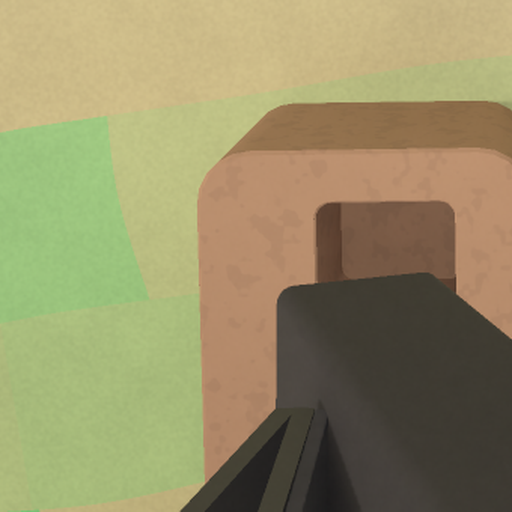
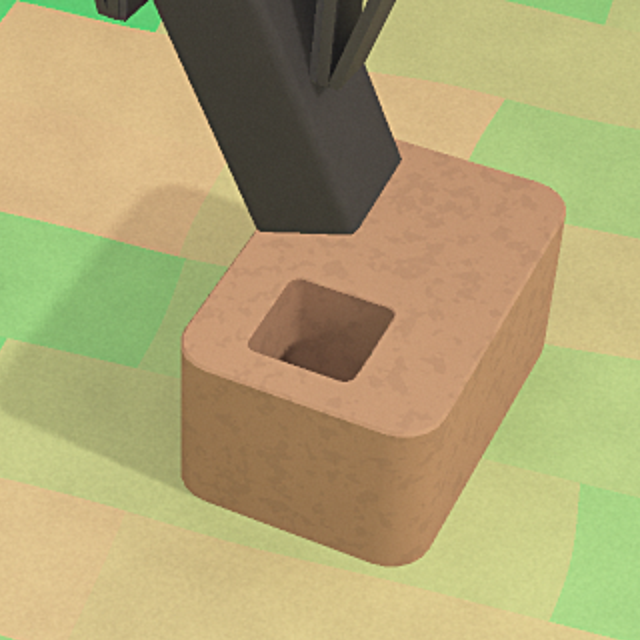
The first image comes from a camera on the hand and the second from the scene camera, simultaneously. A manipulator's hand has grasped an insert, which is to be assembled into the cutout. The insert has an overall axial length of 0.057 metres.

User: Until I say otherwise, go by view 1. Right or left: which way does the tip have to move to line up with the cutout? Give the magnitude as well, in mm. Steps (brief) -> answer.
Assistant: Tip at (358, 360), cutout at (386, 271)
Gap along the axis ≈ 24.5 mm
Pushed straight in, it lands at (385, 271)
Its miss has a component of 0.7 px left
Scale that way ≈ 8.35 px/mm
Offset = 0.7 / 8.35 = 0.1 mm
Answer: right, 0.1 mm
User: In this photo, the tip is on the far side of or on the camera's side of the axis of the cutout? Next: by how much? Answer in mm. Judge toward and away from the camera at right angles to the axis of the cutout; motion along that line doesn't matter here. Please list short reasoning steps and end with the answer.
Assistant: View 1: tip at (358, 360), cutout at (386, 271)
View 2: tip at (330, 196), cutout at (321, 328)
Let g be the gap along the axis, d the offset away from view 1's camera, and s the offset to the right in view 1
s ≈ -0.1 mm
In view 1 it looks 8.7 mm out along the axis: 0.35 g + 0.94 d = 8.7
In view 2 it looks 17.6 mm out along the axis: 0.72 g + 0.53 d + 0.44 s = 17.6
Solving: g = 24.4 mm, d = 0.2 mm
Answer: far side, 0.2 mm
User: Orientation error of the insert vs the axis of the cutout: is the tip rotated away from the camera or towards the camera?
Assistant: away
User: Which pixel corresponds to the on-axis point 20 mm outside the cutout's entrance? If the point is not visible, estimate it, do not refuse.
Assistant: (365, 340)
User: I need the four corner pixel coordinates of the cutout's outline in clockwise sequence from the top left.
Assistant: (315, 203), (454, 201), (456, 337), (318, 340)
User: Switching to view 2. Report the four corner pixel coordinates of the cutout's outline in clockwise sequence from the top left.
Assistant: (293, 274), (398, 309), (350, 383), (243, 346)
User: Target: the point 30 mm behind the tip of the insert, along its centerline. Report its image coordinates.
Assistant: (253, 14)
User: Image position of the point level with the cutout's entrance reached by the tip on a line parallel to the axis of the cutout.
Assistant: (322, 328)
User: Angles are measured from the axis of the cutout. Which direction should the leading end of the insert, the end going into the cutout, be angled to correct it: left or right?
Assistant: left
